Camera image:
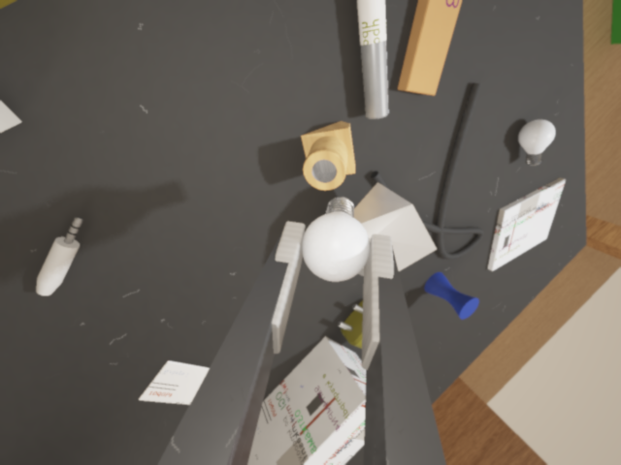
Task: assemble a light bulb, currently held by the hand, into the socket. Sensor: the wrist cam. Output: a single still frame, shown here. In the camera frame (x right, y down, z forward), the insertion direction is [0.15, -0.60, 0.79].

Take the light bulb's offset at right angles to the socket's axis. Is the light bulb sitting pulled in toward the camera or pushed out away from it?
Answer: Pulled in toward the camera, 1.5 mm.
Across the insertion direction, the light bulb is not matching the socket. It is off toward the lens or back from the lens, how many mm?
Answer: Toward the lens, 1.5 mm.
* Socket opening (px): x=324, y=171
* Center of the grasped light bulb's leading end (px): x=340, y=208
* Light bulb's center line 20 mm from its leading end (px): x=337, y=235
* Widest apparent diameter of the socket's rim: 25 px
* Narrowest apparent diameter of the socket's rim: 23 px
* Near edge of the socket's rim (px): x=326, y=159
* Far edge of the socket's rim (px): x=322, y=182
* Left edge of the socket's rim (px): x=311, y=169
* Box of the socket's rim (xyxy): [311, 159, 337, 182]
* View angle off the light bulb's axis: 32°
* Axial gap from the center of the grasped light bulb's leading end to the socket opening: 35.1 mm
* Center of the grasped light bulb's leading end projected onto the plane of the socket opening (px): x=345, y=172
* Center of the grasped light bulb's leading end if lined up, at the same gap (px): x=315, y=206
